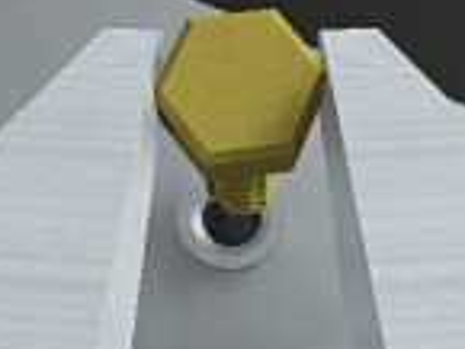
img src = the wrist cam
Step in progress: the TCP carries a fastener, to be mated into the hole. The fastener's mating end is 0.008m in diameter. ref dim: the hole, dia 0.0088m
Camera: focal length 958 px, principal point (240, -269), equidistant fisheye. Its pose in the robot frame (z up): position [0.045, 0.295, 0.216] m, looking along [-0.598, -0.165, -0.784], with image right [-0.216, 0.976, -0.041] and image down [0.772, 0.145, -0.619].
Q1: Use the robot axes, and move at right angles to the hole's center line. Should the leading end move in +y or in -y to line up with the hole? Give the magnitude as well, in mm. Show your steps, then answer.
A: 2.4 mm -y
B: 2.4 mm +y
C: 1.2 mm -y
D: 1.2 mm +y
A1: Move right ≈ -2.4 mm, along [-0.22, 0.98, 0.00]
Move down in the image ≈ -0.3 mm, along [0.98, 0.22, 0.00]
y: -2.4 × 0.98 + -0.3 × 0.22 = -2.4 mm
Answer: A
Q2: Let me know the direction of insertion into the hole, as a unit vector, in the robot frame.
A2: [0.00, 0.00, -1.00]
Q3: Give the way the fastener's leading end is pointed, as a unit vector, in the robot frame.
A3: [0.01, -0.04, -1.00]
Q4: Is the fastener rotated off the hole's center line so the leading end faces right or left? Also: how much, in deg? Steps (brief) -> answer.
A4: Leading end at (240, 185)
30 mm back along its center line: (240, 121)
If it were straight, that would be at (226, 123)
The difference has a component of 13.7 px right
At about 11.14 px/mm, that's 13.7 / 11.14 = 1.2 mm
Its top leans asin(1.2 / 30) = 2° that way, so its leading end points left
Answer: 2 degrees left
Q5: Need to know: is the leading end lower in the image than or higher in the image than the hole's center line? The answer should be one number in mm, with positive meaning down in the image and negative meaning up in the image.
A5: 0.3
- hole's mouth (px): (231, 216)
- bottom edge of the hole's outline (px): (231, 245)
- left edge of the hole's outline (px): (200, 216)
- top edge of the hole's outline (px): (231, 188)
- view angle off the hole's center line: 10 degrees
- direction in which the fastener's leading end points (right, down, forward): [0.00, 0.62, 0.78]
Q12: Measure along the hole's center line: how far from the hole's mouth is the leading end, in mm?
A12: Unclear when looking along the axis: about 22 to 37 mm. A side view would help.
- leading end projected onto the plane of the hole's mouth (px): (247, 218)
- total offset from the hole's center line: 2.4 mm
